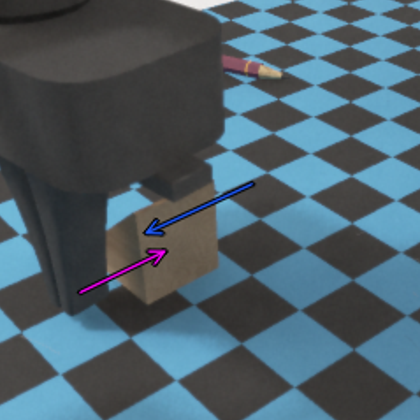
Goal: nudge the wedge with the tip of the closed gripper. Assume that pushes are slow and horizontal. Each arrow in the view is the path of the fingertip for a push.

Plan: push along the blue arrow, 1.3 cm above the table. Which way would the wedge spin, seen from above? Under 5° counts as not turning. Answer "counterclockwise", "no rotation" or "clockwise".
counterclockwise
